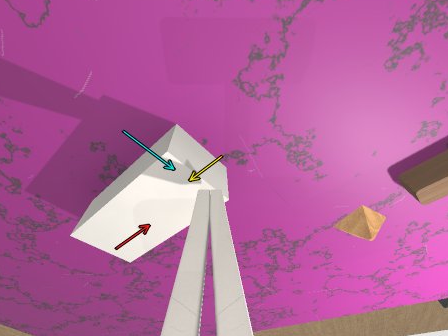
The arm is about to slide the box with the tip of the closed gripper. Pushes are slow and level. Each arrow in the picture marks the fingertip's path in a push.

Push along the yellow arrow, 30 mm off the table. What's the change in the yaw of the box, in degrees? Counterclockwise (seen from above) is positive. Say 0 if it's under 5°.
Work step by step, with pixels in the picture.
The push goes from (221, 156) to (190, 180).
In the picture, it goes mostly left.
The center of mass is at (151, 200). Projected to the push's height, it's at (147, 211).
The push's line passes through the center of mass.
Pushing left, through the center of mass, slides it with almost no turn.
Answer: 0
